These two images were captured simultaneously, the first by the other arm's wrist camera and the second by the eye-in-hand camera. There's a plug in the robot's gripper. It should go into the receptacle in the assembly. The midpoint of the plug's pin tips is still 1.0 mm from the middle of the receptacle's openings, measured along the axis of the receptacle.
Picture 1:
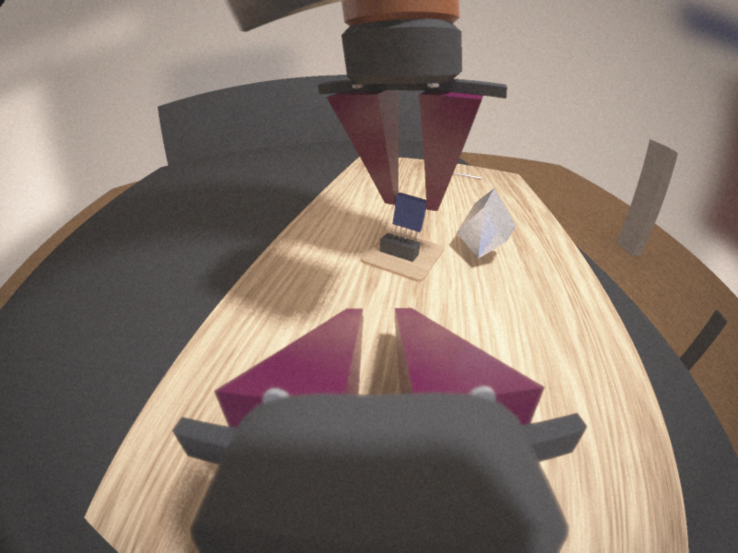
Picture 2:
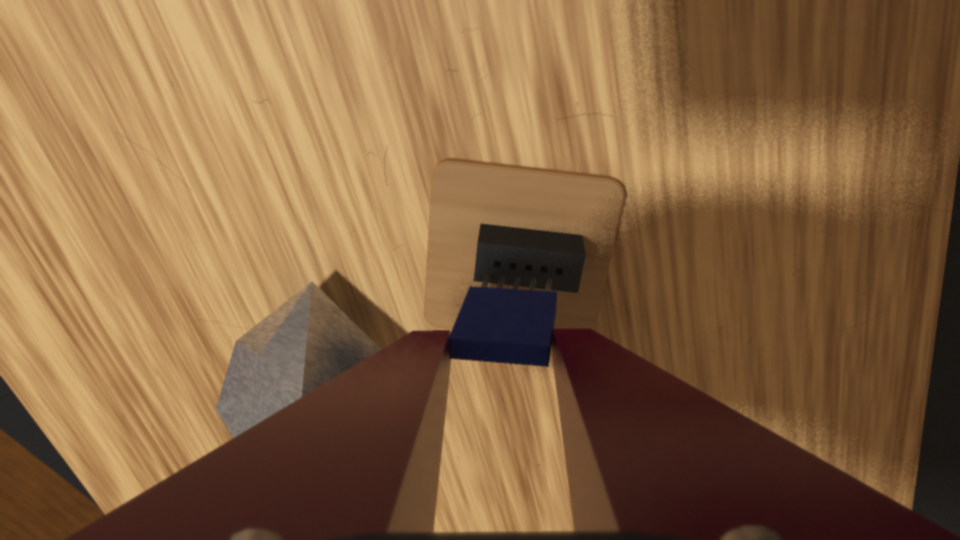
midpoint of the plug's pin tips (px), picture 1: (404, 238)
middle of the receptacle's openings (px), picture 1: (400, 240)
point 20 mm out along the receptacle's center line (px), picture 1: (402, 212)
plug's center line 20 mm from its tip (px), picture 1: (409, 211)
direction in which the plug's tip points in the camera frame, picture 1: [-0.09, 0.73, 0.68]
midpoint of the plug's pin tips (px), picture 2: (518, 278)
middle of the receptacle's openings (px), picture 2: (528, 268)
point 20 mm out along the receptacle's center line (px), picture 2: (528, 318)
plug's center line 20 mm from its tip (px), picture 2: (505, 324)
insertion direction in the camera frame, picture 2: [0.06, -0.49, 0.87]
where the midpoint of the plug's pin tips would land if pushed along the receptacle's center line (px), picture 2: (518, 276)
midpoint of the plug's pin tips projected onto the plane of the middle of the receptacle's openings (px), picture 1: (404, 239)

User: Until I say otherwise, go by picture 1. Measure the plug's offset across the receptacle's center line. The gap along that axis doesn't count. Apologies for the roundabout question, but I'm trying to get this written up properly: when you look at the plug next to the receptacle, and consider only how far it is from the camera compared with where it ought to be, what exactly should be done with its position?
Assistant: Move it closer to the camera

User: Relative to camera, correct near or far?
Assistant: Near

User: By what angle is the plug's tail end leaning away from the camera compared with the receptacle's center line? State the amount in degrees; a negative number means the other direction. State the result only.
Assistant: -5

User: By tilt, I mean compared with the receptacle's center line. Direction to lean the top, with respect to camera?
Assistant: Away from the camera.

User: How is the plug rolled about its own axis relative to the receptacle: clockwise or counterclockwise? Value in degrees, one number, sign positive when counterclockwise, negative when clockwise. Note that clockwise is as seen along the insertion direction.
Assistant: 7

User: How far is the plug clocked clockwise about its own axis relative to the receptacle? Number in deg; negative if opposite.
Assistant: -7

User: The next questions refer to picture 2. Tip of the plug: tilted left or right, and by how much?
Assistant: Right by 6°

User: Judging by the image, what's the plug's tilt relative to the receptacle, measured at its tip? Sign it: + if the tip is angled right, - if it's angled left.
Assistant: 6°

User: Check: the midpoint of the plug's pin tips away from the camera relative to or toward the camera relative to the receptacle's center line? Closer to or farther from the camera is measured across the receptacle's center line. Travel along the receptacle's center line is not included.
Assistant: away

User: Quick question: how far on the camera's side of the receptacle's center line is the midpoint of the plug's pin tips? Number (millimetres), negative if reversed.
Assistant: -2
